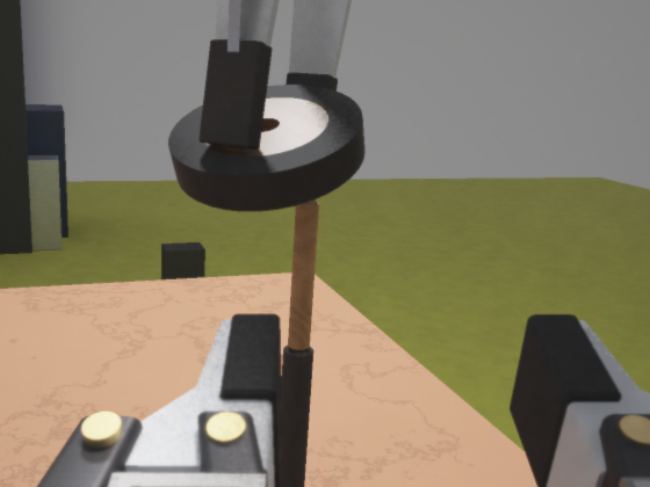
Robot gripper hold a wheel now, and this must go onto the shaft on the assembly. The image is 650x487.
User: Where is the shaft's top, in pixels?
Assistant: (307, 199)
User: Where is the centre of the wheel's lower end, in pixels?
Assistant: (270, 161)
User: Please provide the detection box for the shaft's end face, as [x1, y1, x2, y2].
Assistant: [299, 197, 315, 200]
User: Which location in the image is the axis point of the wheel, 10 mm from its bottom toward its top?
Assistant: (265, 128)
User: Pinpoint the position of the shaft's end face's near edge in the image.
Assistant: (307, 200)
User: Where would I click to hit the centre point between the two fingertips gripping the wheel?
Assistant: (268, 153)
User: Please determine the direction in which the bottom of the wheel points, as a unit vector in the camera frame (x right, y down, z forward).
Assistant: [0.13, 0.80, 0.58]
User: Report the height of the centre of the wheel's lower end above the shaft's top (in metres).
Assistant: 0.0133 m
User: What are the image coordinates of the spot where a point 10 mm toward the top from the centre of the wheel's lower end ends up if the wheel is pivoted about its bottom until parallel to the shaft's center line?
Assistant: (272, 124)
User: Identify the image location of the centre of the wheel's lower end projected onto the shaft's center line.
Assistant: (310, 155)
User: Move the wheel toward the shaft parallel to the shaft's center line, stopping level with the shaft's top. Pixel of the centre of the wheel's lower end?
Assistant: (268, 208)
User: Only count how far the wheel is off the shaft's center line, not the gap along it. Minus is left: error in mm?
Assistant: -11.3 mm
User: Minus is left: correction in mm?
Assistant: 11.3 mm
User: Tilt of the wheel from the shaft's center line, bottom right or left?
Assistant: Right
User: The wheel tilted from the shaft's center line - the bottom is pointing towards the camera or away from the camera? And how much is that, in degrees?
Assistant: Away, 21°
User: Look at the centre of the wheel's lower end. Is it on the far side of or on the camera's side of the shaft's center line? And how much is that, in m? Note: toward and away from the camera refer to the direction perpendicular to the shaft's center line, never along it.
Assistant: Camera's side, 0.0159 m
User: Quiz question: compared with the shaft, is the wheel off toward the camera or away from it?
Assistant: Toward it
